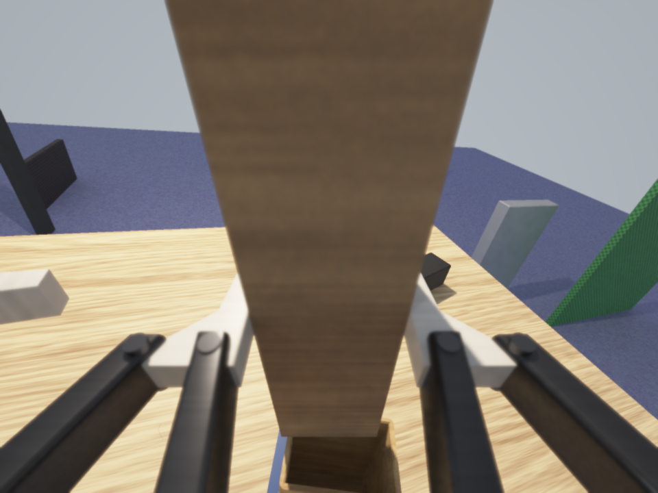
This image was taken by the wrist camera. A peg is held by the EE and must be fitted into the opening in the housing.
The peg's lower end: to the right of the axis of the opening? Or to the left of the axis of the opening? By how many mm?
10.0 mm left
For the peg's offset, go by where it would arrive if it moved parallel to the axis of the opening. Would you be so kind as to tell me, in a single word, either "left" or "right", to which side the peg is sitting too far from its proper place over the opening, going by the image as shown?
left
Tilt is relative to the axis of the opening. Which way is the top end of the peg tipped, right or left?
It's tipped left.
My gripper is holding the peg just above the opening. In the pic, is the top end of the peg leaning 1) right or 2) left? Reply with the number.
2
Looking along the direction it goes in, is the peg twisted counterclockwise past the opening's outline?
Yes.
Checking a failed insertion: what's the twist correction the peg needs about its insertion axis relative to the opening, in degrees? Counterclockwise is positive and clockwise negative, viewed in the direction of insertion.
-4°
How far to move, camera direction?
10.2 mm toward the camera.
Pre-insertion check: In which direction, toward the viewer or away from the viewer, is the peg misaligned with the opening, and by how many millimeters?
Away from the viewer, 10.2 mm
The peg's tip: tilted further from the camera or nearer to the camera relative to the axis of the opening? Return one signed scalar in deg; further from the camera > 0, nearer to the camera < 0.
7
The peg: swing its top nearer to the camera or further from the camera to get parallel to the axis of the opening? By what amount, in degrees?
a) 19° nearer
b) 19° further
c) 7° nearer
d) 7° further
d
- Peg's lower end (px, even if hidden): (329, 408)
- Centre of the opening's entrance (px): (342, 450)
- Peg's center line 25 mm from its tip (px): (329, 379)
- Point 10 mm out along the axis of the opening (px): (345, 438)
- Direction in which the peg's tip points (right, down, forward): [0.00, 0.79, 0.62]
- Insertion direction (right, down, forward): [-0.13, 0.83, 0.55]
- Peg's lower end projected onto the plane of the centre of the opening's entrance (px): (327, 416)
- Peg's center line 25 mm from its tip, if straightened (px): (337, 375)
